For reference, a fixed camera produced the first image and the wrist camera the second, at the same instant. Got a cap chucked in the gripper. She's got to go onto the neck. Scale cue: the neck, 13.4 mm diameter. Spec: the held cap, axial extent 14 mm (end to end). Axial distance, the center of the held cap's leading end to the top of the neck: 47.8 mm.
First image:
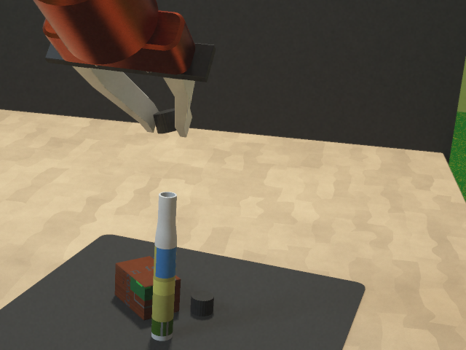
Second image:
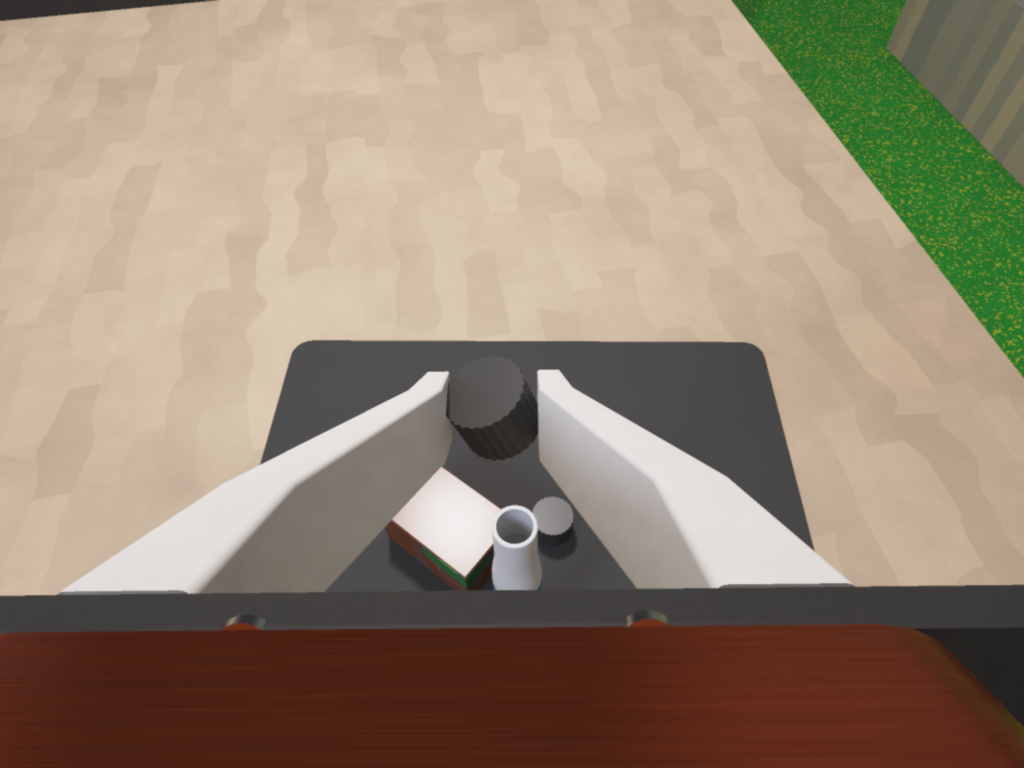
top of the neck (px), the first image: (167, 194)
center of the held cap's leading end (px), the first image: (170, 130)
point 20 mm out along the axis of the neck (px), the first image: (169, 168)
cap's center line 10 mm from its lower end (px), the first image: (167, 117)
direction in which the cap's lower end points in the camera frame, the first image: [0.22, 0.95, 0.21]
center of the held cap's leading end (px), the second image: (503, 424)
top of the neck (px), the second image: (514, 526)
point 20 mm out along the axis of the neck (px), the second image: (513, 494)
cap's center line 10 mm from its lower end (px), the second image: (488, 401)
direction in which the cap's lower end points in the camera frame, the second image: [0.32, 0.57, 0.76]
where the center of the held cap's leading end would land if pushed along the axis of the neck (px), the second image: (508, 512)
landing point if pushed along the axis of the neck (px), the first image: (167, 192)

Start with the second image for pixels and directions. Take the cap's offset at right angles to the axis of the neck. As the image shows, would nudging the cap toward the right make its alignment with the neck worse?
No

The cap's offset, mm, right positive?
-1 mm

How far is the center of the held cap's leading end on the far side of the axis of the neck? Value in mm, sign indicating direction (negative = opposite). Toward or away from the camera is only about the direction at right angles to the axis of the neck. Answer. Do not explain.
+4

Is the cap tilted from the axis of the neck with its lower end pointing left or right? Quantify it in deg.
right, 17°

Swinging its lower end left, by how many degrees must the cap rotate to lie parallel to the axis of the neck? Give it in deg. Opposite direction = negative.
+17
